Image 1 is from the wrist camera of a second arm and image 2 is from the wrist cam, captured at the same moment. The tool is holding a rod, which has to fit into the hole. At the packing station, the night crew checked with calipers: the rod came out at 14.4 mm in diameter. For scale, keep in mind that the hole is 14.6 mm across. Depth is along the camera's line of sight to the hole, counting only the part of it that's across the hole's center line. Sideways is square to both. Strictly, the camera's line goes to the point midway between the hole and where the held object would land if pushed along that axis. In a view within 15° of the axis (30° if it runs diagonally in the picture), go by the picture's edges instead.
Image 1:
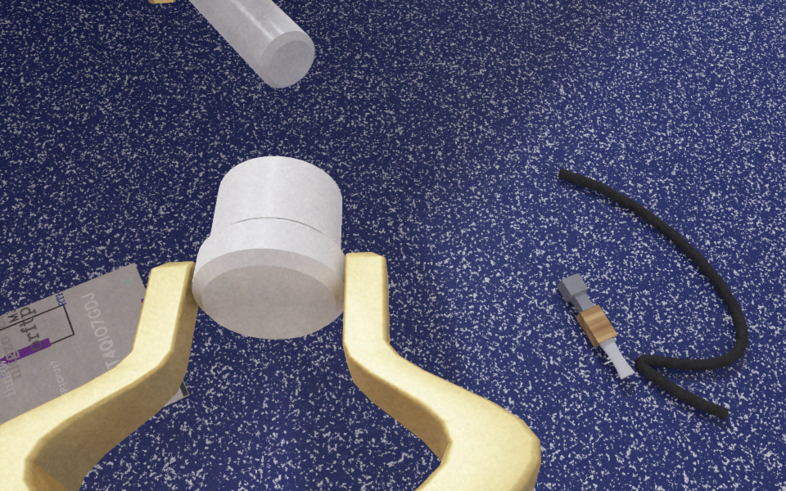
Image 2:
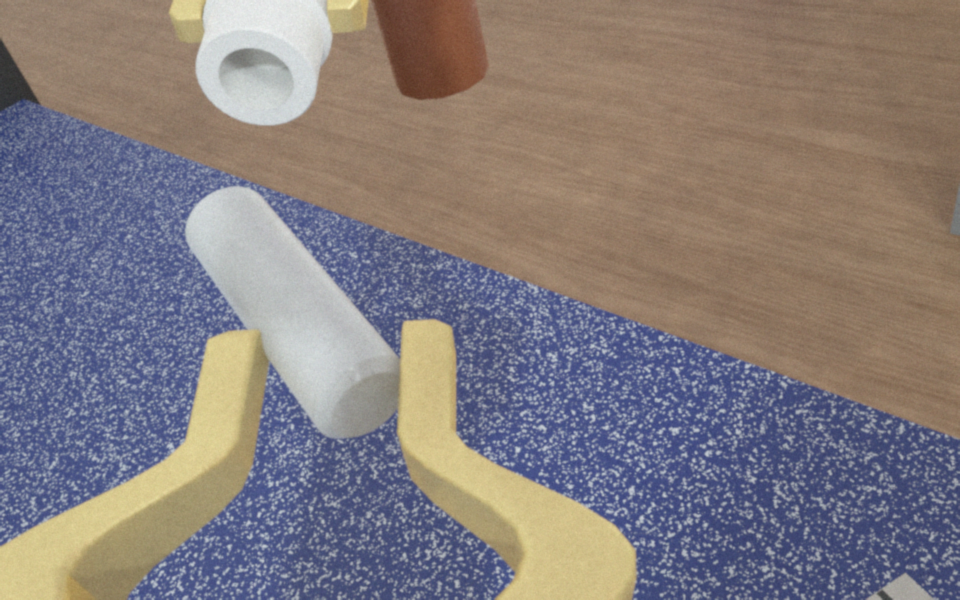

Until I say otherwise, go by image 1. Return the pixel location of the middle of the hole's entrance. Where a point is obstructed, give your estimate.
[281, 198]
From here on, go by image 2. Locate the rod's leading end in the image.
[224, 220]
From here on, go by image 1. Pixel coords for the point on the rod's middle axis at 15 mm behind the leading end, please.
[258, 30]
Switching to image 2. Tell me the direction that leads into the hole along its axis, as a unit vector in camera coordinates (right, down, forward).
[-0.02, -0.77, 0.64]
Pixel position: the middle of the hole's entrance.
[256, 79]
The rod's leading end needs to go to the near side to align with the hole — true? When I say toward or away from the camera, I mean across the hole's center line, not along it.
No
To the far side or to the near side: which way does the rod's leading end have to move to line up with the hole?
Far side
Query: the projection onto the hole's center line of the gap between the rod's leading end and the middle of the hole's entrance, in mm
40.0
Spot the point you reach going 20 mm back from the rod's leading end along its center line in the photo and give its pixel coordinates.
[277, 287]
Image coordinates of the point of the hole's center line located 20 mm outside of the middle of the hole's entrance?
[240, 146]
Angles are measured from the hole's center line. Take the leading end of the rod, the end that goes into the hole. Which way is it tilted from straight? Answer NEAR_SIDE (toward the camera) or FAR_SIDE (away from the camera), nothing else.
FAR_SIDE
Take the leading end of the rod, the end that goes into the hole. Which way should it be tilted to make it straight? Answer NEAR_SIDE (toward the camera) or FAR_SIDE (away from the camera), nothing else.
NEAR_SIDE
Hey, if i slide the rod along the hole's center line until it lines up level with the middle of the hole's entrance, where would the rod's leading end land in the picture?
[259, 75]
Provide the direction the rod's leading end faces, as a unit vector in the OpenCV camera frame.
[-0.58, -0.57, 0.58]
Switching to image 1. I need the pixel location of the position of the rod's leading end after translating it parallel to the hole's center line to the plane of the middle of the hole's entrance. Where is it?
[276, 195]
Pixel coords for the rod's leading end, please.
[291, 63]
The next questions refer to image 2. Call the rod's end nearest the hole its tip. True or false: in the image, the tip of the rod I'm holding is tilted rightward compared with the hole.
False
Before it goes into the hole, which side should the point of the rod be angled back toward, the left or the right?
It should be angled back toward the right.
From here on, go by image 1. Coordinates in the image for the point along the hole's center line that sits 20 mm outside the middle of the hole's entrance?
[288, 127]
